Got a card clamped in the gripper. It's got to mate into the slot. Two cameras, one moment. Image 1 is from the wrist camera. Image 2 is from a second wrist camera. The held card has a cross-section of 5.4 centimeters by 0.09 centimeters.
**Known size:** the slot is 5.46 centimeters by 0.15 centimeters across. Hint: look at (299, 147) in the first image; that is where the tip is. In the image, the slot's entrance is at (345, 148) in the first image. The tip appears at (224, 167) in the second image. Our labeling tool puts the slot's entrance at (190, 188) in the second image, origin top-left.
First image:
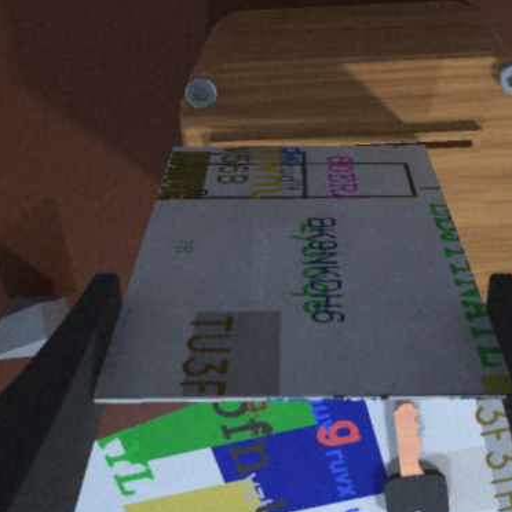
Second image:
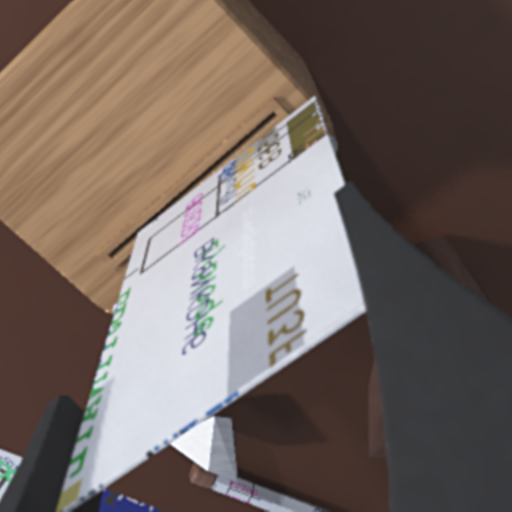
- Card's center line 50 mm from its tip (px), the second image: (217, 273)
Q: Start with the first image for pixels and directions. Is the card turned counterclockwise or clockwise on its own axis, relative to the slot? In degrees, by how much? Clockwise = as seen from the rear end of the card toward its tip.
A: Clockwise, 3°
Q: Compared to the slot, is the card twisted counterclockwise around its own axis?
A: No
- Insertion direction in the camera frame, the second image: [0.01, -0.33, 0.95]
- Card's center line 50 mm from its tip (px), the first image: (302, 261)
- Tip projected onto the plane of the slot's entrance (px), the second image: (224, 165)
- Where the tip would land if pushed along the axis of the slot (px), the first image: (299, 145)
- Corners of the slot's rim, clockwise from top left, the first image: (223, 151), (468, 140), (468, 146), (224, 157)
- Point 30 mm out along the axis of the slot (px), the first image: (352, 204)
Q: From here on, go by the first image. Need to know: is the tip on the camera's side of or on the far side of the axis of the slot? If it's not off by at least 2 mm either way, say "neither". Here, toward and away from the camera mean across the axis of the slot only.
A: neither
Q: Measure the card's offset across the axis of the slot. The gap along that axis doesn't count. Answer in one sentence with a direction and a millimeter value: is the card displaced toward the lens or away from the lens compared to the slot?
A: It is displaced 1.4 mm toward the lens.
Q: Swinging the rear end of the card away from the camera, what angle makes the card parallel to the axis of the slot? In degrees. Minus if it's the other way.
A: -2
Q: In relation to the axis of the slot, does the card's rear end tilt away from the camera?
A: Yes
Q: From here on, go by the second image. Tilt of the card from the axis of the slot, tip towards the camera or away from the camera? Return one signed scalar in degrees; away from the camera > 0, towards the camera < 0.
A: 1
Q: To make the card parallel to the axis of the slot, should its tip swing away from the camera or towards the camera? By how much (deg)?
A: Towards, 1°
